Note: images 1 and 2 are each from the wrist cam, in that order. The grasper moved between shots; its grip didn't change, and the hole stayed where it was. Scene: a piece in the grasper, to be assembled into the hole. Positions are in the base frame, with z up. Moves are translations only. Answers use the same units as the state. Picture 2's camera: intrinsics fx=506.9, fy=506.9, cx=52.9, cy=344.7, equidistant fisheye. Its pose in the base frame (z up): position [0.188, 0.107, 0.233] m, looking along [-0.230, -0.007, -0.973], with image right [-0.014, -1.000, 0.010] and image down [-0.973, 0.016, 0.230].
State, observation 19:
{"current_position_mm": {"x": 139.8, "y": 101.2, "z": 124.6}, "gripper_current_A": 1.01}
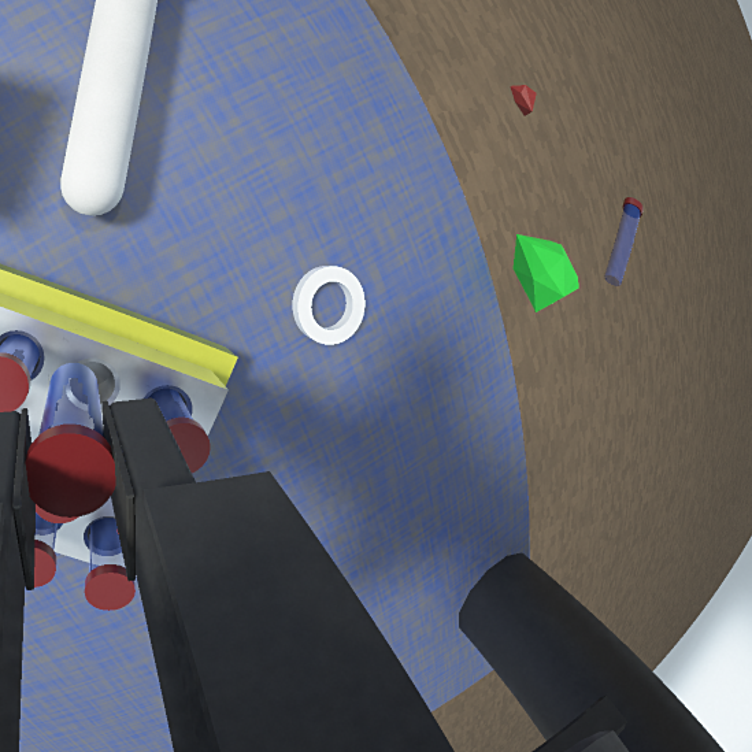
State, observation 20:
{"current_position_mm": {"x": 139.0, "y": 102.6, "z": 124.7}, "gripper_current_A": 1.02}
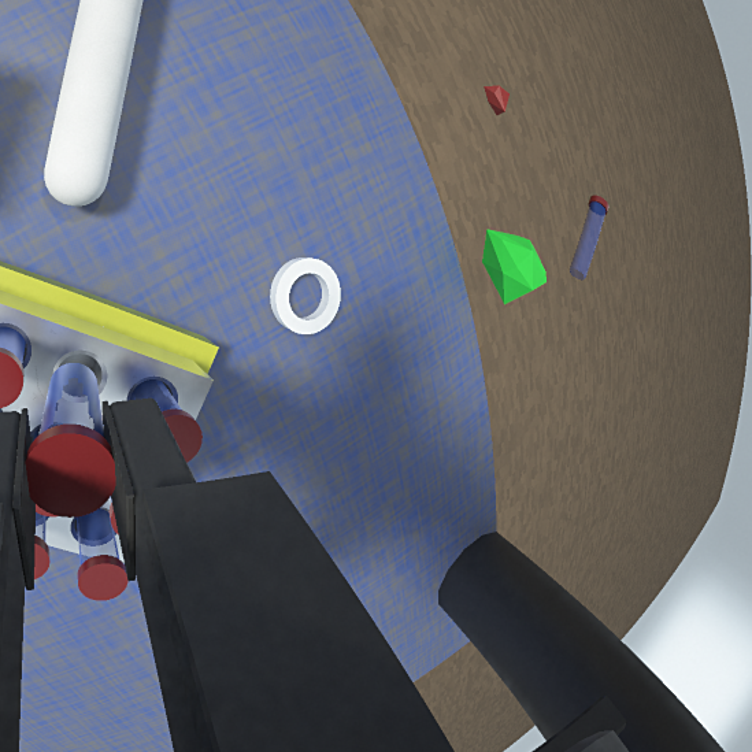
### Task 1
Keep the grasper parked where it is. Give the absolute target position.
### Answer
{"x": 139.0, "y": 102.6, "z": 124.7}

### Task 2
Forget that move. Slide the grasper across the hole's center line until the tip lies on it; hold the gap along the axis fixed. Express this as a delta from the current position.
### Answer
{"x": -5.7, "y": -3.6, "z": 0.0}

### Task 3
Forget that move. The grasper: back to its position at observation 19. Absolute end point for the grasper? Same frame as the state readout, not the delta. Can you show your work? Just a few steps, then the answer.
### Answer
Now at {"x": 139.0, "y": 102.6, "z": 124.7}
Move by {"x": 0.8, "y": -1.4, "z": -0.1}
x: 139.0 + 0.8 = 139.8
y: 102.6 - 1.4 = 101.2
z: 124.7 - 0.1 = 124.6
So: {"x": 139.8, "y": 101.2, "z": 124.6}
